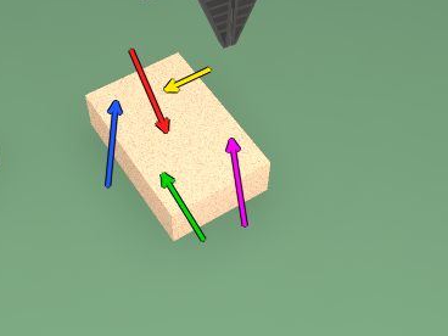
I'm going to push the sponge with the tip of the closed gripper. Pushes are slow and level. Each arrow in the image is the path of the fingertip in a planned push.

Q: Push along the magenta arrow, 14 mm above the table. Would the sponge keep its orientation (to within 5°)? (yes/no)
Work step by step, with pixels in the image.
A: The push goes from (244, 224) to (231, 140).
In the image, it goes mostly up.
The center of mass is at (175, 142).
The push's line passes right of the center of mass.
Pushing up, right of the center of mass, turns it counterclockwise.
Answer: no
